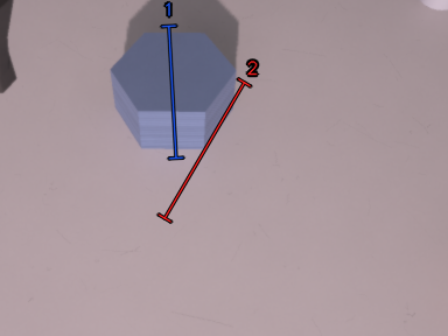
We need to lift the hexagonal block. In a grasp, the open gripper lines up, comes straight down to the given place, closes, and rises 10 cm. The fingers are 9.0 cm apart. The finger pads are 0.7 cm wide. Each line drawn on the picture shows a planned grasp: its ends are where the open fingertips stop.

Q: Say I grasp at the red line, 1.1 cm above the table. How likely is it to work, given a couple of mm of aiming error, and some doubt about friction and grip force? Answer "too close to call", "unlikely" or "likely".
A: unlikely
